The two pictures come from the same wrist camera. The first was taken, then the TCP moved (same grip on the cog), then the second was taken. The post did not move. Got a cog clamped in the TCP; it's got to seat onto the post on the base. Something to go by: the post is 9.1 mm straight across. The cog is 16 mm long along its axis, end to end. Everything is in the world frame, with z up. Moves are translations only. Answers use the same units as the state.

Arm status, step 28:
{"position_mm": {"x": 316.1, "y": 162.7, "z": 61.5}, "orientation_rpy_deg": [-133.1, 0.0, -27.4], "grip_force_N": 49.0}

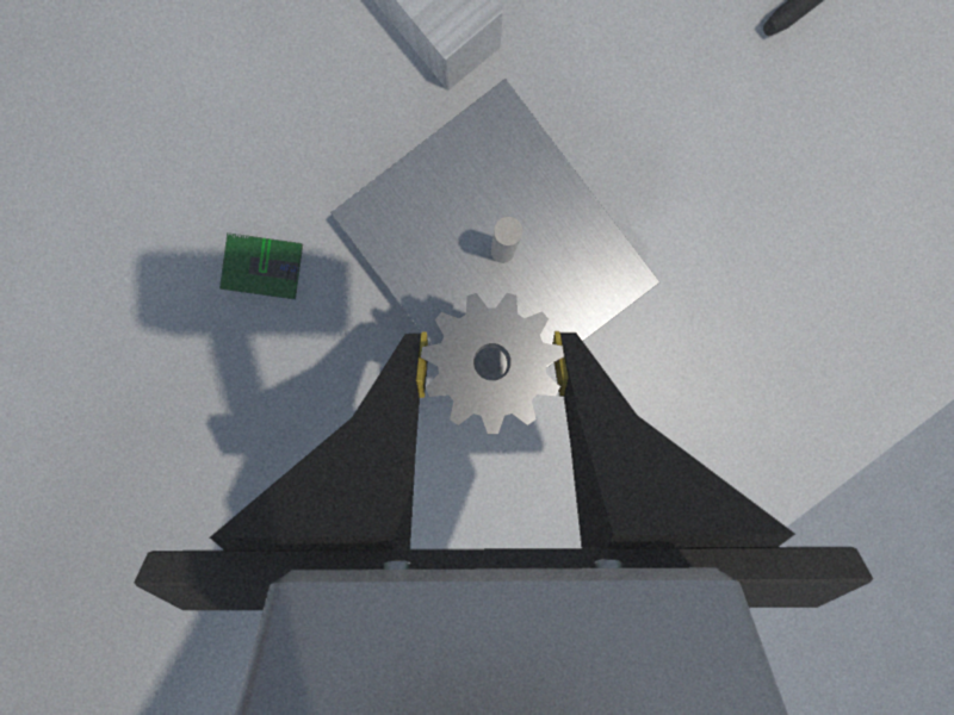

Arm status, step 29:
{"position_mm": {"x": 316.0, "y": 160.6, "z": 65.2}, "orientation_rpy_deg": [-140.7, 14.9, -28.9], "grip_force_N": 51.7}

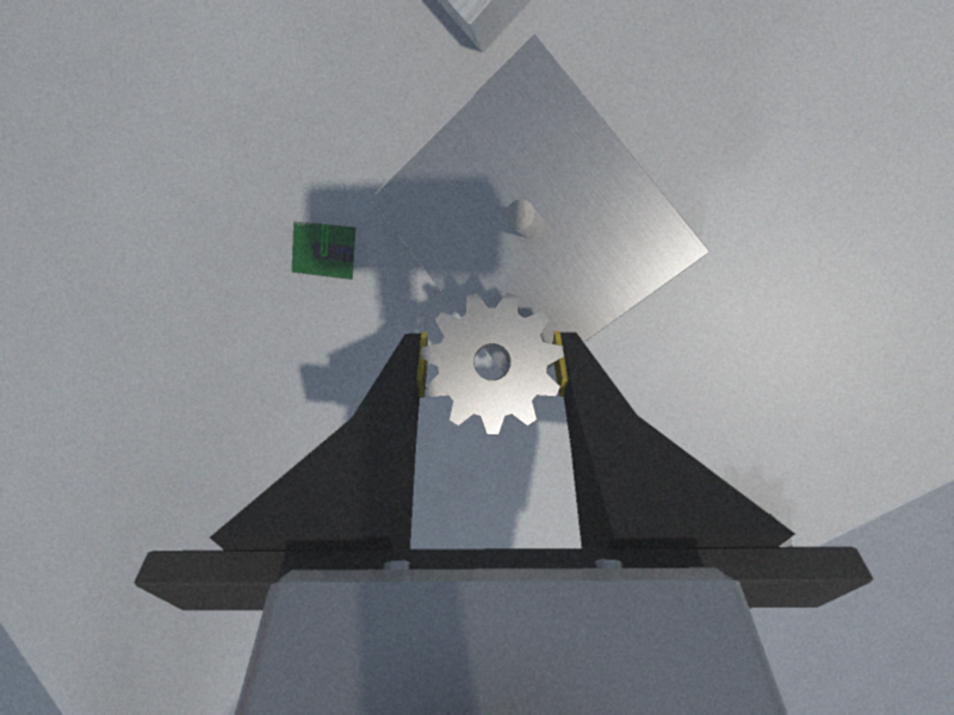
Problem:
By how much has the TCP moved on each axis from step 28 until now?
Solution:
{"x": -0.1, "y": -2.1, "z": 3.7}
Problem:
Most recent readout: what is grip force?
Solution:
51.7 N
